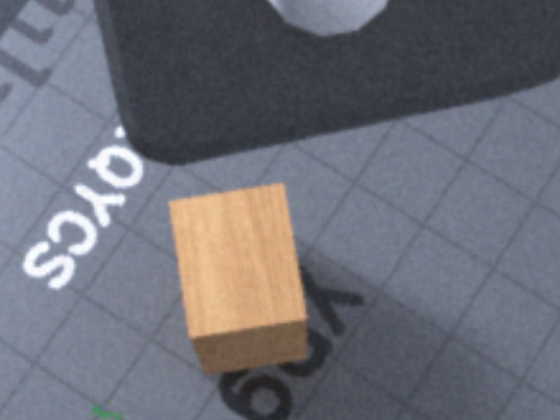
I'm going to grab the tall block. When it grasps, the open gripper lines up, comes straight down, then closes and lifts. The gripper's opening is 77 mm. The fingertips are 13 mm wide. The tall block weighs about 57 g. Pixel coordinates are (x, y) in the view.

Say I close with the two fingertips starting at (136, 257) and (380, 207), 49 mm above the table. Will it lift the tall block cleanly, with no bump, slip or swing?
Yes.
